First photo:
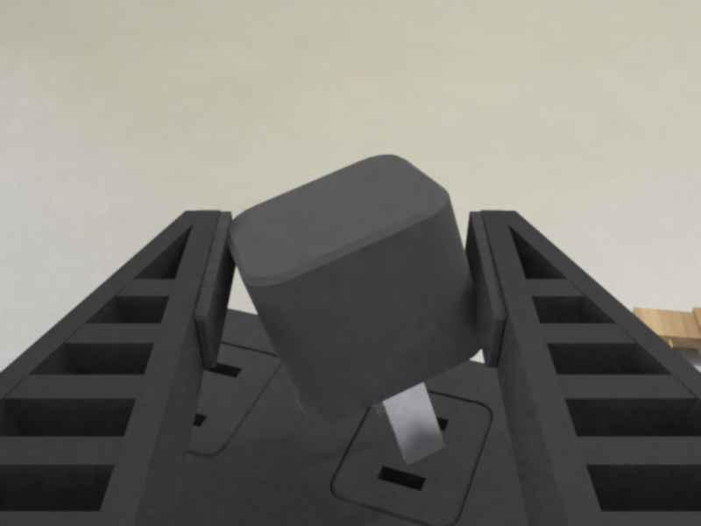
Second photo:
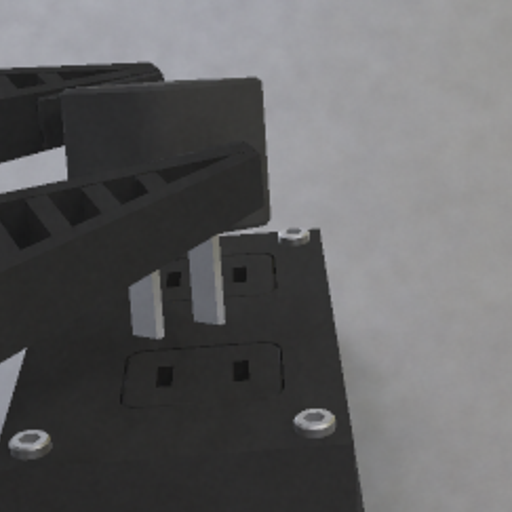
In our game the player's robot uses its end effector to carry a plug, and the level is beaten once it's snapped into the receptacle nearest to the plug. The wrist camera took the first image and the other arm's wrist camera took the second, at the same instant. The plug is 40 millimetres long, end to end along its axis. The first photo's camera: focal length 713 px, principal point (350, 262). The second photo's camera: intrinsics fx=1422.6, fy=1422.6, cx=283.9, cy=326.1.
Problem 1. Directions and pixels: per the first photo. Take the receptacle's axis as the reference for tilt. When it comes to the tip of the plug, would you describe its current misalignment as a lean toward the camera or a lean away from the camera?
Toward

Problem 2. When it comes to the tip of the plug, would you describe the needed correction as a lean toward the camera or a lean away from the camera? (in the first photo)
Away

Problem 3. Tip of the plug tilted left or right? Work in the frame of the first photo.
Right

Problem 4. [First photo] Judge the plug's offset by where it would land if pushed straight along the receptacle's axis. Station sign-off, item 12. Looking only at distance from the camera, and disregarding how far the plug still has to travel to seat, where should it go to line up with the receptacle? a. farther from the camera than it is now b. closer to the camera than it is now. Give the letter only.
a

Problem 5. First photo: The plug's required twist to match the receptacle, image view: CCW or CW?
CW

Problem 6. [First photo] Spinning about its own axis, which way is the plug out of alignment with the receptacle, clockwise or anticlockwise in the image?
It's out anticlockwise.

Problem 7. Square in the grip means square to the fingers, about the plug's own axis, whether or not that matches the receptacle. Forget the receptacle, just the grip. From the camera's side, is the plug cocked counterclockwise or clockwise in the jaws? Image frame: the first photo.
counterclockwise

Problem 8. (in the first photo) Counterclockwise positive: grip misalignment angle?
+18°

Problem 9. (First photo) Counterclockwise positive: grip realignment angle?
-18°
